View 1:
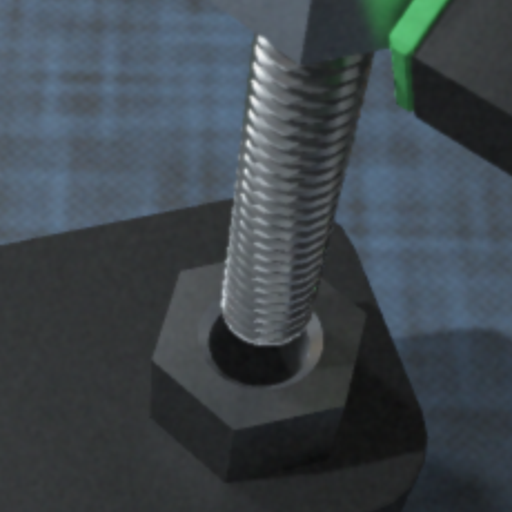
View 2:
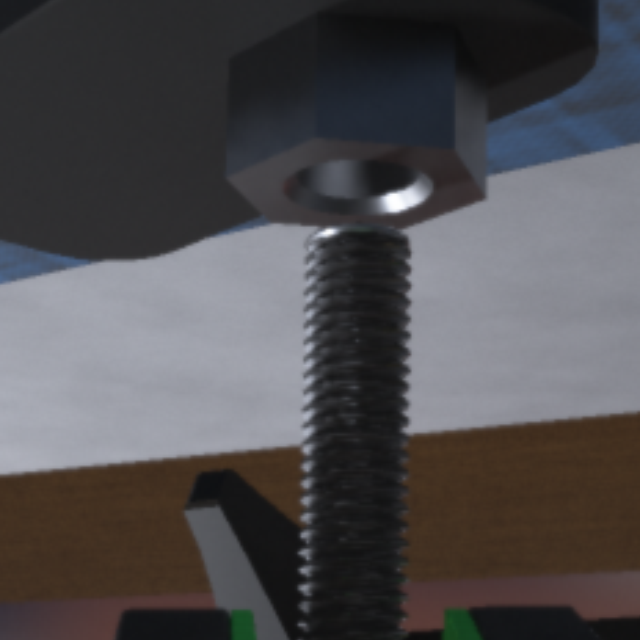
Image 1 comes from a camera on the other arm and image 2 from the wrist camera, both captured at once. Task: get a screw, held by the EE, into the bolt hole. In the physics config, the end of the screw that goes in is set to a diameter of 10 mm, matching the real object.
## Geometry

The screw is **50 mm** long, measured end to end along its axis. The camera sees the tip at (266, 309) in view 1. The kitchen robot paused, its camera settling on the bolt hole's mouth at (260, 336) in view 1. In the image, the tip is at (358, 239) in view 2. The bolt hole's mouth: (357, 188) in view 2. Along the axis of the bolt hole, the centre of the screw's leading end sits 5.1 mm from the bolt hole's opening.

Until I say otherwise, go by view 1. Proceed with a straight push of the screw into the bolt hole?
Yes. It's lined up and straight, so push it straight in.
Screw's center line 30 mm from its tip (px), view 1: (305, 91)
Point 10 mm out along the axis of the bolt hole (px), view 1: (270, 279)
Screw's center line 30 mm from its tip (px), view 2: (354, 559)
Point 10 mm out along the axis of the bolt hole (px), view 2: (356, 290)
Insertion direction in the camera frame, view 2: [0.04, -0.97, 0.22]
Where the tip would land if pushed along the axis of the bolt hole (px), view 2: (358, 188)
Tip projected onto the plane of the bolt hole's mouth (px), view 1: (261, 337)
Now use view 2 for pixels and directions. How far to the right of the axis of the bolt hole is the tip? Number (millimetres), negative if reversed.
0
